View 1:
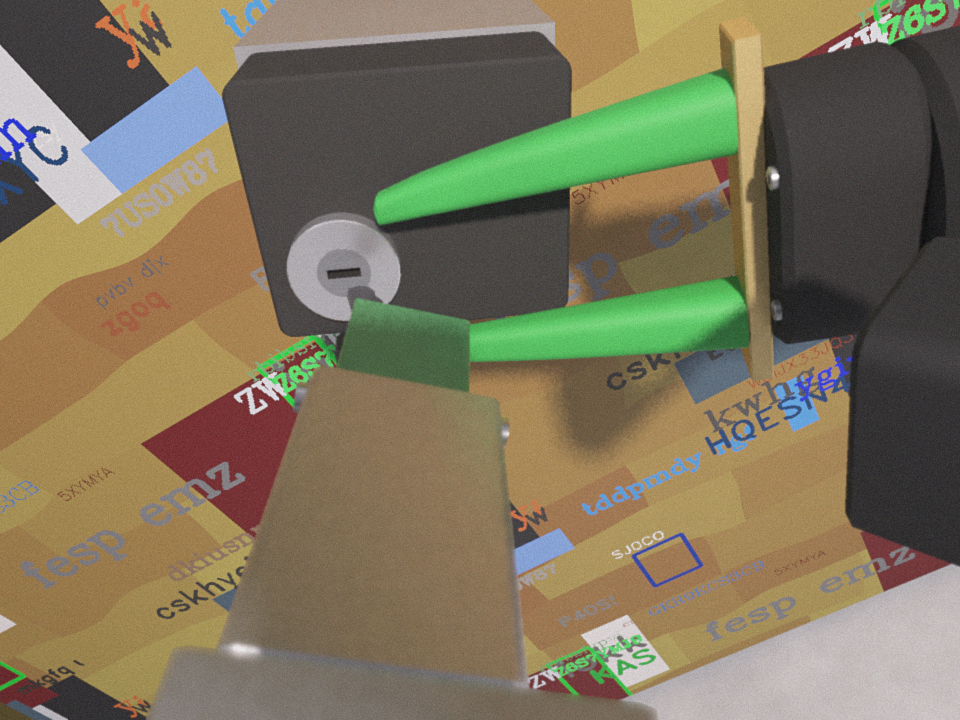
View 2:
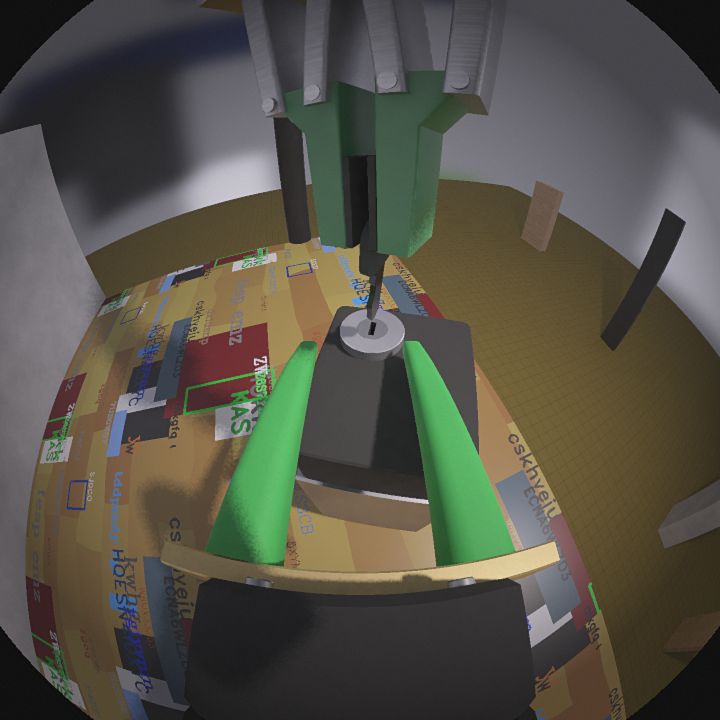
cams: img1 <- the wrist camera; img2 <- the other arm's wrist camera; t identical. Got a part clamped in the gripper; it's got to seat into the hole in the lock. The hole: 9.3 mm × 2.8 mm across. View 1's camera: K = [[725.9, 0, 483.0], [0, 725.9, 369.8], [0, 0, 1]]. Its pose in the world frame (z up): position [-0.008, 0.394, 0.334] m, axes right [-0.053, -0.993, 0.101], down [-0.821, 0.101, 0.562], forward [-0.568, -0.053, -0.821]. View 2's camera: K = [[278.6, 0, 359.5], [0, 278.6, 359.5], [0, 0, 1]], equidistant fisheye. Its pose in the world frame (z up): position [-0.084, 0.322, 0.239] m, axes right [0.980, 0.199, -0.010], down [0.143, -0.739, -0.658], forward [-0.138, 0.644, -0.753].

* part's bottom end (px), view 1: [363, 290]
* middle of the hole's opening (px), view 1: [344, 273]
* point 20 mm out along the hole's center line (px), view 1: [339, 308]
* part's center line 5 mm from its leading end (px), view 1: [365, 297]
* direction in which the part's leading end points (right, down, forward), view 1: [-0.27, -0.46, 0.84]
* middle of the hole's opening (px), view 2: [372, 328]
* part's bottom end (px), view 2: [371, 317]
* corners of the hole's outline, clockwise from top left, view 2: [371, 321], [376, 322], [373, 335], [367, 334]
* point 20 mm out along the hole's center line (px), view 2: [373, 294]
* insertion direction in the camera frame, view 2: [0.01, 0.66, 0.75]
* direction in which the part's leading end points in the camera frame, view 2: [-0.04, 0.50, 0.87]
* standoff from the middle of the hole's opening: 11.6 mm
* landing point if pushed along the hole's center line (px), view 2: [370, 336]
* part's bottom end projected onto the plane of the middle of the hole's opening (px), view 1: [364, 270]
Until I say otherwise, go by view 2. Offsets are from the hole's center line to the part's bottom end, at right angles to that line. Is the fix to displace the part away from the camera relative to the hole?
Yes
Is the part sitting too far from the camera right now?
No
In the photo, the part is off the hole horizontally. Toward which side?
The left side
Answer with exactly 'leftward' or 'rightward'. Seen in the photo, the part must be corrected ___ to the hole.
rightward
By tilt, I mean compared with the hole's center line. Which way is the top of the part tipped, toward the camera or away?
toward
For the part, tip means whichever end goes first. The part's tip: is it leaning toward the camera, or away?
away
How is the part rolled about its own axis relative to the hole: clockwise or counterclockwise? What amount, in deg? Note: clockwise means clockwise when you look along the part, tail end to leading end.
16.4° clockwise
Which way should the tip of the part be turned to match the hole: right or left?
Right
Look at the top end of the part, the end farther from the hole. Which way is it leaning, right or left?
Right
